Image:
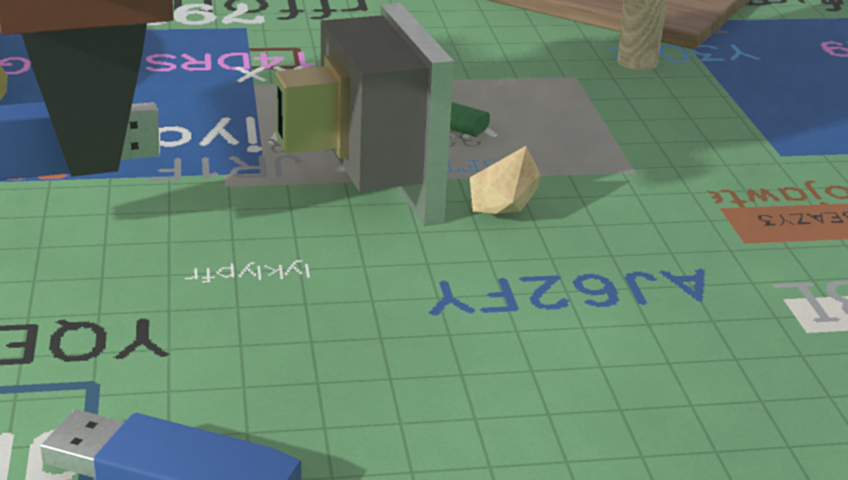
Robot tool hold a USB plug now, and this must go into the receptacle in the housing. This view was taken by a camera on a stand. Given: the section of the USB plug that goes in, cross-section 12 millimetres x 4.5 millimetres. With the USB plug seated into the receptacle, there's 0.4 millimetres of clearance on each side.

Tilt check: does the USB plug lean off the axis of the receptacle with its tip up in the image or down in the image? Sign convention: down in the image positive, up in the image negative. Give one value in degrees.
1.1
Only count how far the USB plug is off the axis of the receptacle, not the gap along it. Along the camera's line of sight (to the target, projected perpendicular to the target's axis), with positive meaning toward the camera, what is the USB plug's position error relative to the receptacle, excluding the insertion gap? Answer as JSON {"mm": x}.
{"mm": 2.2}
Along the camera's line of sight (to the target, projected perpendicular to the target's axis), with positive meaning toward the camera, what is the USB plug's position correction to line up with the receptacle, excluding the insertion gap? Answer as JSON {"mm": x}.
{"mm": -2.2}
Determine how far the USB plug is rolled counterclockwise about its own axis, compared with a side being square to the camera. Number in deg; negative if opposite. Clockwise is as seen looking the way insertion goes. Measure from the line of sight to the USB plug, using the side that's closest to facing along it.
-25.4
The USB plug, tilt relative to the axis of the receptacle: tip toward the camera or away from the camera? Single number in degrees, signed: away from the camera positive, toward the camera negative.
0.0
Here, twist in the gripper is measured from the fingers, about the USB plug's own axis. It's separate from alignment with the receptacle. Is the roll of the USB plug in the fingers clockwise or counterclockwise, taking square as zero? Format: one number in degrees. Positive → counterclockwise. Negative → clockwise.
3.5
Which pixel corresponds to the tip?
(157, 129)
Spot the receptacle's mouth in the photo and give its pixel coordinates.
(280, 112)
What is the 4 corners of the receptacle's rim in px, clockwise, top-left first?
(277, 83), (282, 92), (283, 141), (277, 131)
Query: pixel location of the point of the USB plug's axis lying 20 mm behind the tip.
(69, 137)
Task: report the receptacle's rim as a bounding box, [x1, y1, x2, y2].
[277, 83, 283, 141]
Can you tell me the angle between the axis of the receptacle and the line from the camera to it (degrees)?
77.3
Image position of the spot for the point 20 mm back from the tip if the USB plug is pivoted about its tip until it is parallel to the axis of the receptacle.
(69, 138)
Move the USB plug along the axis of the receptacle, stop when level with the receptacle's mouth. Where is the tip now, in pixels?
(282, 116)
